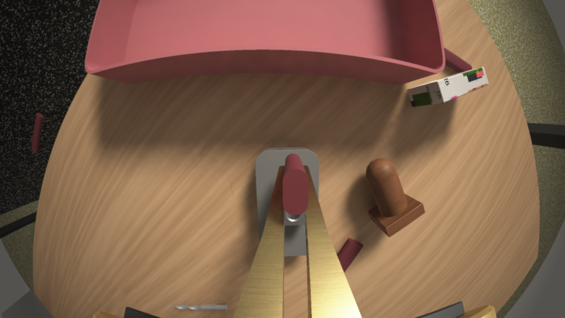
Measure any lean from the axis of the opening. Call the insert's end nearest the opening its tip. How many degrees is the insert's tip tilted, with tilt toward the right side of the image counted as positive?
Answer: 3°

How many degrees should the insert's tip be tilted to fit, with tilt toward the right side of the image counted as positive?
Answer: -3°

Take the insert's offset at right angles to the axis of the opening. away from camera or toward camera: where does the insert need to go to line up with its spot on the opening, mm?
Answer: away from camera, 24.8 mm

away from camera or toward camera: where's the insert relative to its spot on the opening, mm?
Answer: toward camera, 24.8 mm

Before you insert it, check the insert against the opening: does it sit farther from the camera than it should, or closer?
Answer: Closer
